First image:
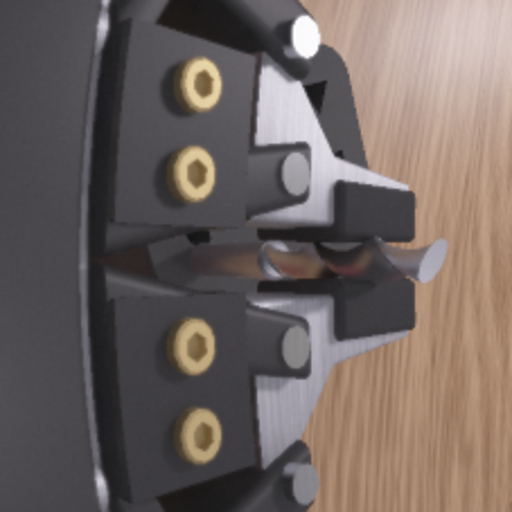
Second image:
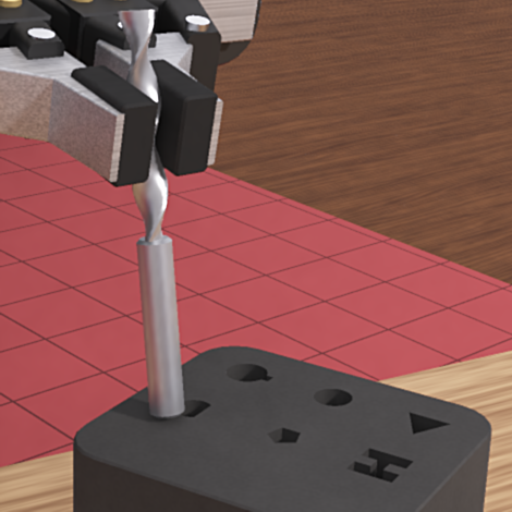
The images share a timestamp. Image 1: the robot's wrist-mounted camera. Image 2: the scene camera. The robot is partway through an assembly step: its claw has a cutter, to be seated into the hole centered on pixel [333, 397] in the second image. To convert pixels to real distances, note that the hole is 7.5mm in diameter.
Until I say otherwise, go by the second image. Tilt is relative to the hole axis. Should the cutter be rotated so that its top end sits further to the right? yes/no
yes
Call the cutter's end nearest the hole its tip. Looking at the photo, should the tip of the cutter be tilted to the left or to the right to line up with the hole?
To the left.
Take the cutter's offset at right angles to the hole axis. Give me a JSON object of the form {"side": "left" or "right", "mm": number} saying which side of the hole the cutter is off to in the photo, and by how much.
{"side": "left", "mm": 30.4}
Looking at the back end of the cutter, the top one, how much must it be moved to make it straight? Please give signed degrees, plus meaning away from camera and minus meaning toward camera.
-8°
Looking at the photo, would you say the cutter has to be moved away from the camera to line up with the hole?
Yes
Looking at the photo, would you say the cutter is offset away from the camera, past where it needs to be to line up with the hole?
No
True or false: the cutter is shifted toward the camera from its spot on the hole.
True
